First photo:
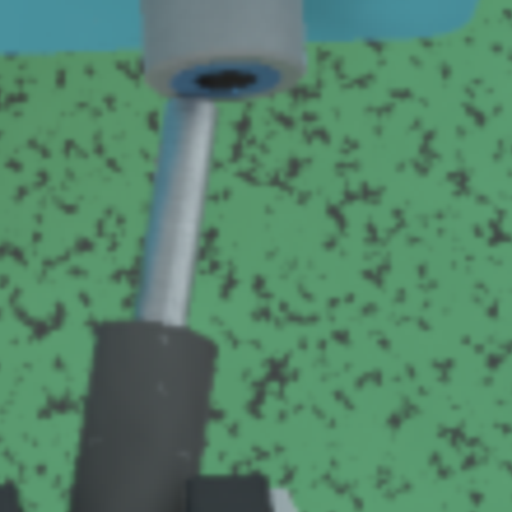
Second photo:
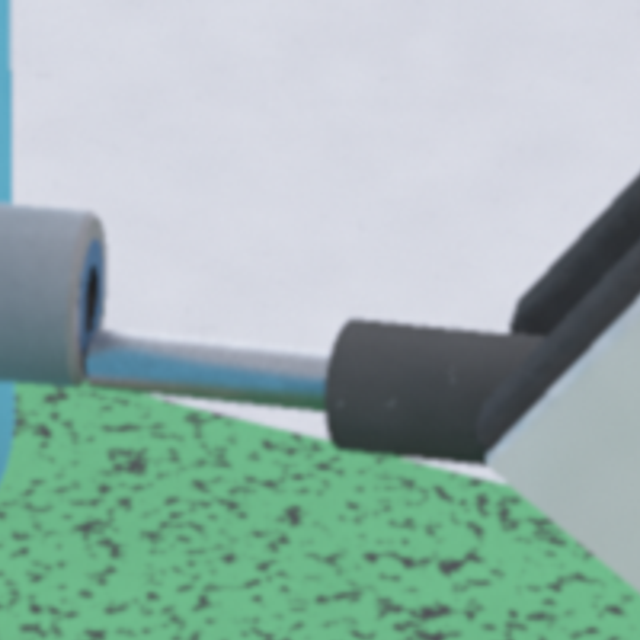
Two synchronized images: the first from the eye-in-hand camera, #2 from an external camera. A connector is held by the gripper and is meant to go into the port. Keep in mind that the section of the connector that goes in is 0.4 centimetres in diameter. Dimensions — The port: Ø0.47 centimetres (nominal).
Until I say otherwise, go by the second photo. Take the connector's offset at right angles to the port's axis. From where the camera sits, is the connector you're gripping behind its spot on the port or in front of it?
In front
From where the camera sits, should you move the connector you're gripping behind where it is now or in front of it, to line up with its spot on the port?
Behind
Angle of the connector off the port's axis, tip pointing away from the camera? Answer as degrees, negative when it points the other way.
12
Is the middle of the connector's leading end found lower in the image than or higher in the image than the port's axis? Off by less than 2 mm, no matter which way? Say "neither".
lower
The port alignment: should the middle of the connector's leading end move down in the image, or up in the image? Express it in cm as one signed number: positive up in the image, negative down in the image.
0.38
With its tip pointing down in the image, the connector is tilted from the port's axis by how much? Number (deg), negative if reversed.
-1
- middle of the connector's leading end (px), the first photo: (193, 100)
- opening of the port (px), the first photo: (225, 80)
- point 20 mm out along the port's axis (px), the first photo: (243, 357)
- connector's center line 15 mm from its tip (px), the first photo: (163, 297)
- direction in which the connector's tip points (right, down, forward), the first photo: [0.16, -0.88, 0.44]
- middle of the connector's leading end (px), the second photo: (90, 357)
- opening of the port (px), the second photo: (90, 299)
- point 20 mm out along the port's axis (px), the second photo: (391, 323)
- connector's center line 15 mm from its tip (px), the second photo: (304, 380)
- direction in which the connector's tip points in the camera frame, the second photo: [-0.95, -0.09, 0.30]
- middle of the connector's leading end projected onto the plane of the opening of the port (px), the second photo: (84, 357)
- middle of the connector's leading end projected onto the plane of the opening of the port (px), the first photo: (193, 94)
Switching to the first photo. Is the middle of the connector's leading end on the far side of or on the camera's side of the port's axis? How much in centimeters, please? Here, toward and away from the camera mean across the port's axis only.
0.31 cm to the far side
